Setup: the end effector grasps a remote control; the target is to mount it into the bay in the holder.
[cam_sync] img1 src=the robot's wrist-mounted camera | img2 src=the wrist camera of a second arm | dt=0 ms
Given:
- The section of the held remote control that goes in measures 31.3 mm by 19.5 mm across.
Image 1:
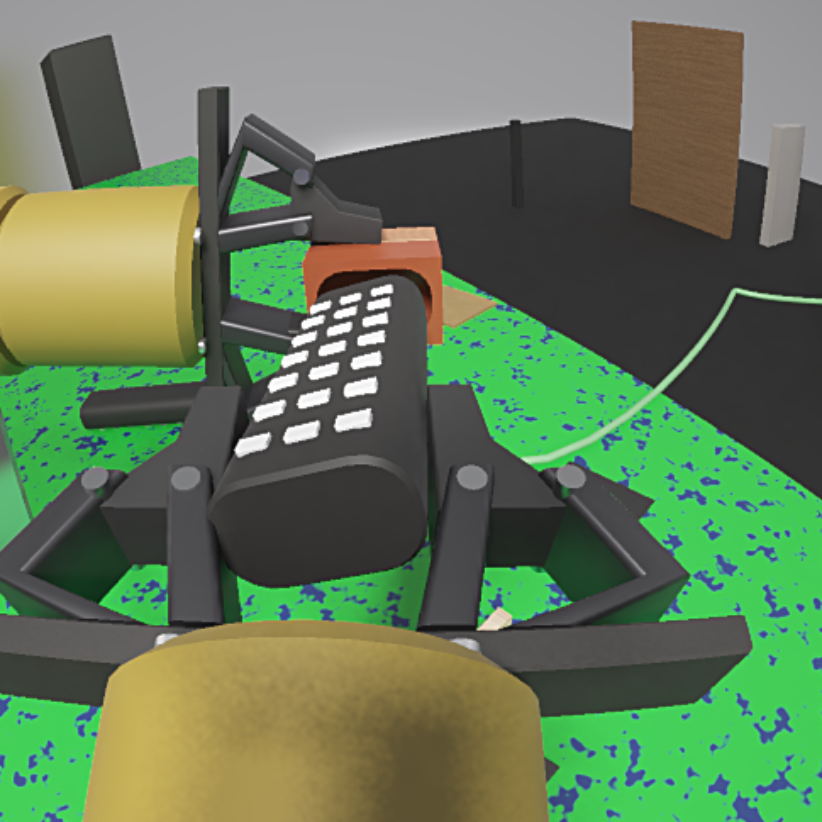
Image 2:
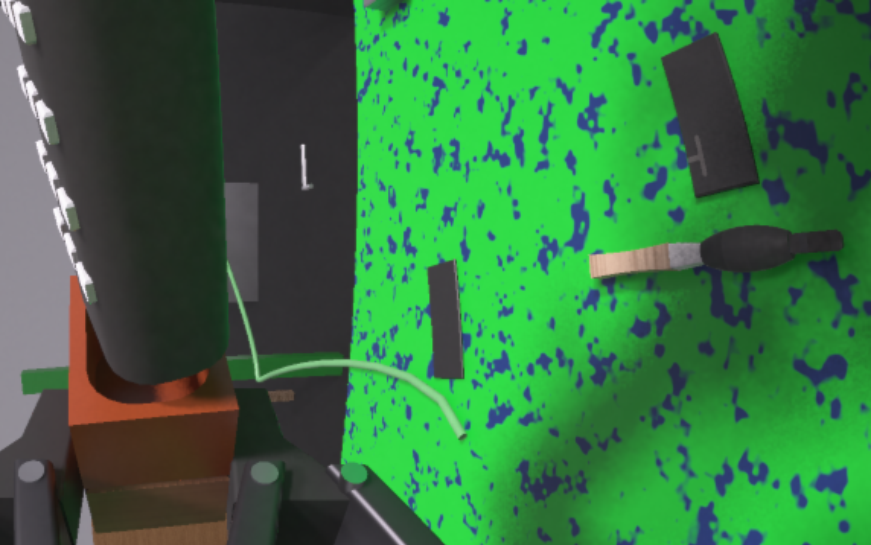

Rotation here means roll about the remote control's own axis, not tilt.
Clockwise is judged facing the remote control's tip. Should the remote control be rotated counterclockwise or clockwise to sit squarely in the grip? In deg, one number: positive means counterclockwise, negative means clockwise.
16
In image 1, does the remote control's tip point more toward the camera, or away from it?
Away
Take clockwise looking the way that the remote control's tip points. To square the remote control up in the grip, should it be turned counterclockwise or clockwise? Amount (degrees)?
16° clockwise
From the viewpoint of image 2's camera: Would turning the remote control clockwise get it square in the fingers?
Yes
